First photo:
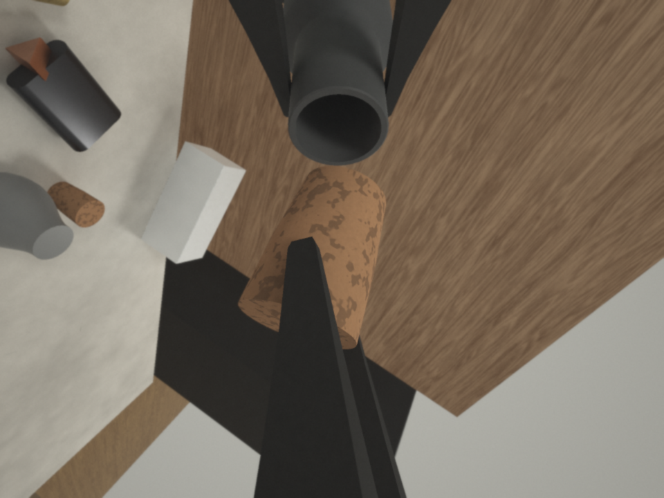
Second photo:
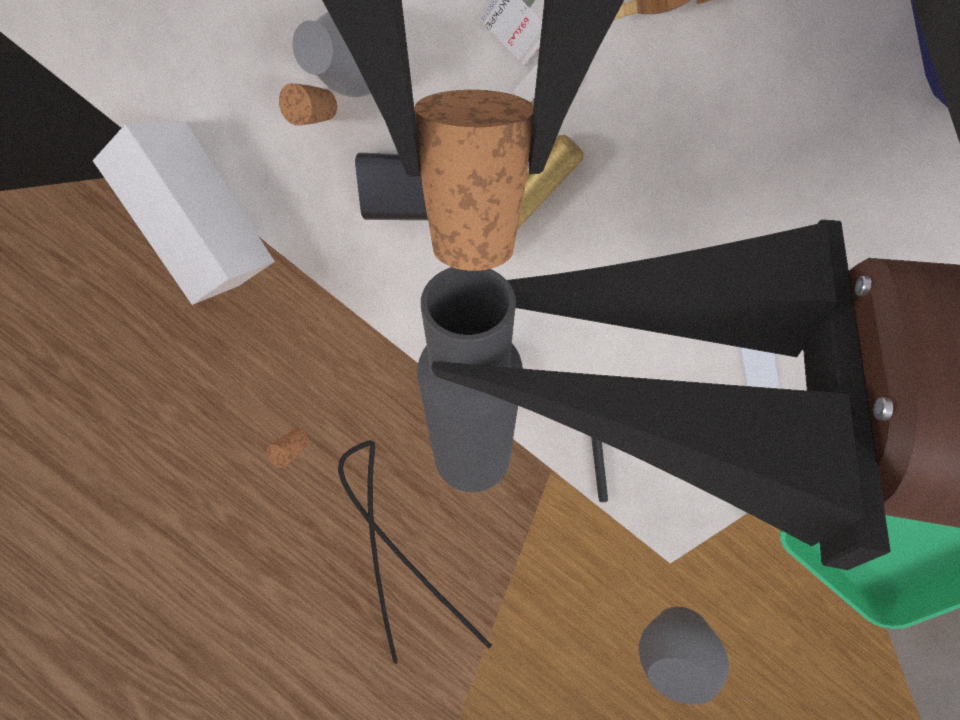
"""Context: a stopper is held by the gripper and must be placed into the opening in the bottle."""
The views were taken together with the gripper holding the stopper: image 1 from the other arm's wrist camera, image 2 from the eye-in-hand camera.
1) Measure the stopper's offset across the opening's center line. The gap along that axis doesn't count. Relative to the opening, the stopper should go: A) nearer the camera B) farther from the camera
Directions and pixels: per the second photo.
B
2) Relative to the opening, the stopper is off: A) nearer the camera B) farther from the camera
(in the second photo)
A
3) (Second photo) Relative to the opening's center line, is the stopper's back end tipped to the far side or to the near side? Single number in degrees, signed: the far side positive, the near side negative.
18
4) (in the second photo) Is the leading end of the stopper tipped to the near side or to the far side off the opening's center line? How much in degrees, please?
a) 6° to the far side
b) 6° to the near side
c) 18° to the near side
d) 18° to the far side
c
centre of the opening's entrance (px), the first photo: (338, 131)
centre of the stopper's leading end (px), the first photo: (344, 195)
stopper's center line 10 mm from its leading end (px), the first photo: (331, 232)
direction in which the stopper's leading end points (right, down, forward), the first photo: [0.30, -0.85, 0.43]
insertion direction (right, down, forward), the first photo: [0.00, -0.86, 0.51]
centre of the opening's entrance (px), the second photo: (468, 300)
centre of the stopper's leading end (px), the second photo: (473, 248)
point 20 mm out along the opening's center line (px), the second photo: (466, 250)
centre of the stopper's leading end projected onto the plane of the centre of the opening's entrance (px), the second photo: (473, 305)
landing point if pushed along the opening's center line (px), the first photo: (343, 125)
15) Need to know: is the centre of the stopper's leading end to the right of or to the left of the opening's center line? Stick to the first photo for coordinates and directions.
right
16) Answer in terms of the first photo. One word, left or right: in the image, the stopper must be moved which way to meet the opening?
left
